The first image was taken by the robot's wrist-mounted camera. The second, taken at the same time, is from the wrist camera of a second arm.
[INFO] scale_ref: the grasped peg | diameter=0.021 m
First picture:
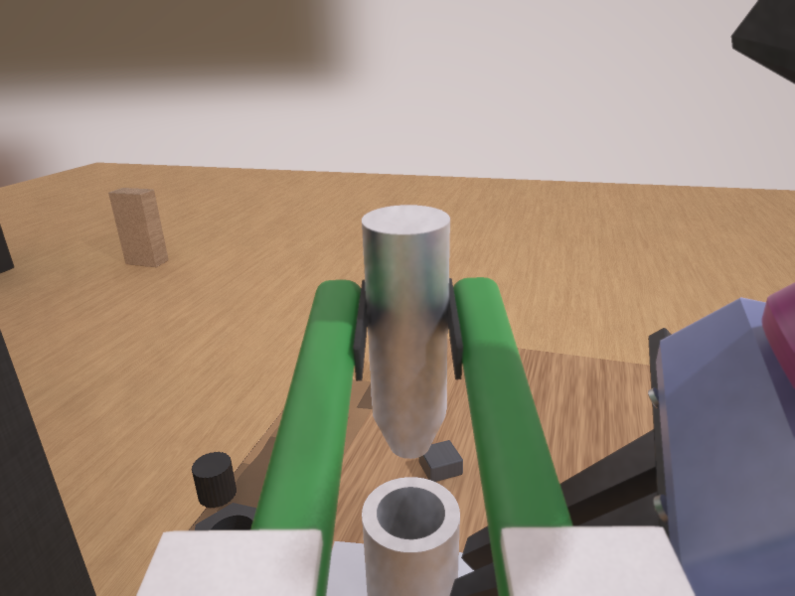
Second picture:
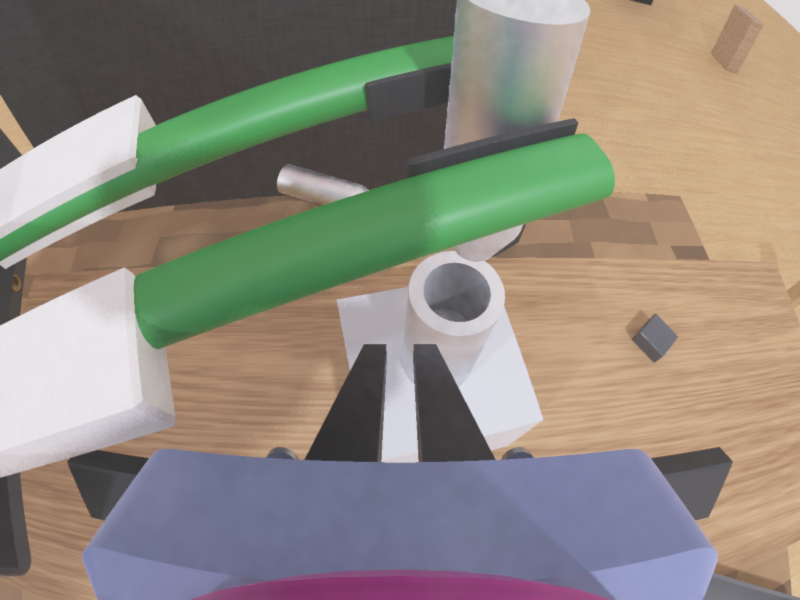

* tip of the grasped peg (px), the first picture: (409, 444)
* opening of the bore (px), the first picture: (410, 511)
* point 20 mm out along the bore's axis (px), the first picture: (409, 461)
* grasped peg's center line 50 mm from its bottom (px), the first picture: (407, 292)
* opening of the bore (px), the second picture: (457, 291)
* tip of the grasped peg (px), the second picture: (474, 243)
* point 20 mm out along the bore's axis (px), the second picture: (467, 255)
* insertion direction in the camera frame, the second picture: [-0.04, 0.48, 0.88]
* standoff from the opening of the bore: 25.6 mm
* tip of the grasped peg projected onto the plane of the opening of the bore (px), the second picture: (460, 290)
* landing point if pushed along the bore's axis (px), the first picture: (411, 509)
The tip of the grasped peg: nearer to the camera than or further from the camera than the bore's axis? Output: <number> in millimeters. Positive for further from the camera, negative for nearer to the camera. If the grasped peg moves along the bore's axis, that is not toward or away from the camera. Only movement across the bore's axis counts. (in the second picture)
0.5
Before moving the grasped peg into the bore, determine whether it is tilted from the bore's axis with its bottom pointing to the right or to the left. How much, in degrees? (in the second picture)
right, 2°
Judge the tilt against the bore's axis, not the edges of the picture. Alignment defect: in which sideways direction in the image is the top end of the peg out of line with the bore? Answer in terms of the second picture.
Left
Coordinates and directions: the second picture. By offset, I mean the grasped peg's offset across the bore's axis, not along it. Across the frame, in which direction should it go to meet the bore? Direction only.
left
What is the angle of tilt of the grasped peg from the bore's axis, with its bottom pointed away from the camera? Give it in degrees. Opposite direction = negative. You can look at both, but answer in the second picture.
1
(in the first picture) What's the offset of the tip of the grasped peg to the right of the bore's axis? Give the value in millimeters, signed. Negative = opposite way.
0.1
